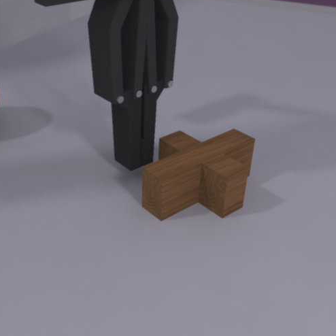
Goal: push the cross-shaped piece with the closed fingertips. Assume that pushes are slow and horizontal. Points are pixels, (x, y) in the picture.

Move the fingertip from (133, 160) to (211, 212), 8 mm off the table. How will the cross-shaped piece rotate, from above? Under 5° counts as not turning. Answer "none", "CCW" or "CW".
CCW
